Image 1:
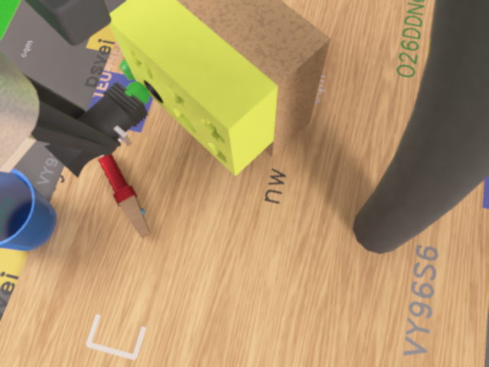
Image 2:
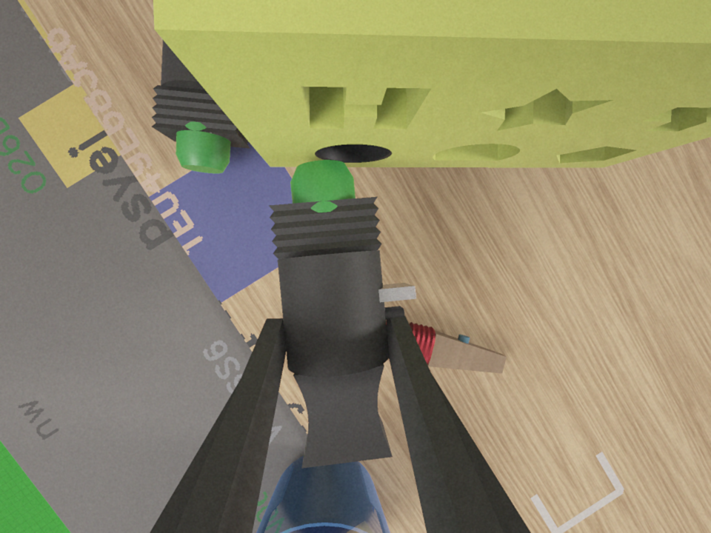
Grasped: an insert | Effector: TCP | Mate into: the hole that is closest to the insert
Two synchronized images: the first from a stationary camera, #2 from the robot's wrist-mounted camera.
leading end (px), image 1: (143, 88)
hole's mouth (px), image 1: (153, 91)
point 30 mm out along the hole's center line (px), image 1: (123, 117)
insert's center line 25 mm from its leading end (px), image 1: (119, 110)
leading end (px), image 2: (321, 166)
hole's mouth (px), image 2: (353, 154)
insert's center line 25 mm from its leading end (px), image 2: (328, 251)
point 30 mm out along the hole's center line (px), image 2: (354, 259)
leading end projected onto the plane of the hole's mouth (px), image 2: (320, 156)
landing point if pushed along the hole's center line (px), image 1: (146, 86)
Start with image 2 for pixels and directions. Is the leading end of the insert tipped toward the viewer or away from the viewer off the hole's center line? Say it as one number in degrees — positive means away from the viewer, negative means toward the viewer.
2
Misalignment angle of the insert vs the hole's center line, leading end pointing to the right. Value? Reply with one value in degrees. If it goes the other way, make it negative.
-4
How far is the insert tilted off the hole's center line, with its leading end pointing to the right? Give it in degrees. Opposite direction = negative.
-4
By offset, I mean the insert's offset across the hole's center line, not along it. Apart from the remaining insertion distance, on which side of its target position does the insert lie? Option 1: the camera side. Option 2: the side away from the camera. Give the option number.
2
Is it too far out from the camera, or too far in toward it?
Too far out from the camera, 2.7 mm.
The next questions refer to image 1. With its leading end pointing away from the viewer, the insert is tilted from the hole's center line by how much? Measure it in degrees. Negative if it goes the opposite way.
4
